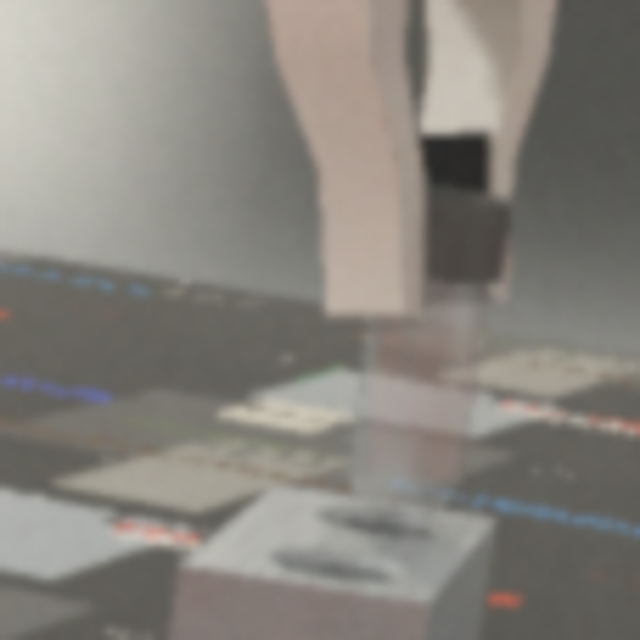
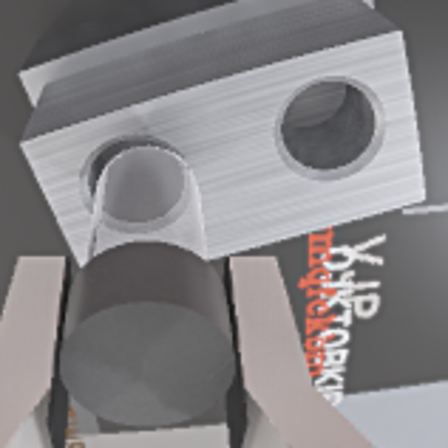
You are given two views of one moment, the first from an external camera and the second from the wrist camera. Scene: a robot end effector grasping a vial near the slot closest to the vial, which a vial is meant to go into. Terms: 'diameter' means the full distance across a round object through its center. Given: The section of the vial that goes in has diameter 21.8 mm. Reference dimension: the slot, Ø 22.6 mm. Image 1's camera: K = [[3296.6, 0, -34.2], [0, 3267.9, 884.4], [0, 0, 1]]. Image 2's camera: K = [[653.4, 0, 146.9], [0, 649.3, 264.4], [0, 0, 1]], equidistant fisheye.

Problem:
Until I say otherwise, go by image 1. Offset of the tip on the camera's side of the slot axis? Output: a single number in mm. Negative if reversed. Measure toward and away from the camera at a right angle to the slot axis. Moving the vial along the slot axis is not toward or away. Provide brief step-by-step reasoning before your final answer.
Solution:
Image 1: tip at [398, 518], slot at [383, 521]
Image 2: tip at [147, 173], slot at [136, 186]
Let g be the gap along the axis, d the offset away from image 1's camera, and s the offset to the right in image 1
s ≈ 2.8 mm
In image 1 it looks 1.1 mm out along the axis: 0.98 g + 0.19 d = 1.1
In image 2 it looks 2.5 mm across the axis (right is positive): -0.88 d - 0.48 s = 2.5
Solving: g = 2.0 mm, d = -4.4 mm
Answer: +4.4
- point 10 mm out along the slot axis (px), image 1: [390, 471]
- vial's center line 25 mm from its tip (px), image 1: [416, 390]
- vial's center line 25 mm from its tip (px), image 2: [147, 233]
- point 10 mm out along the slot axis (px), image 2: [135, 208]
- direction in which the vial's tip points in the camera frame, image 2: [0.00, -0.58, 0.81]
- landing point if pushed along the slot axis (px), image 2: [147, 169]
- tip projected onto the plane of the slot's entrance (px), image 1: [397, 527]
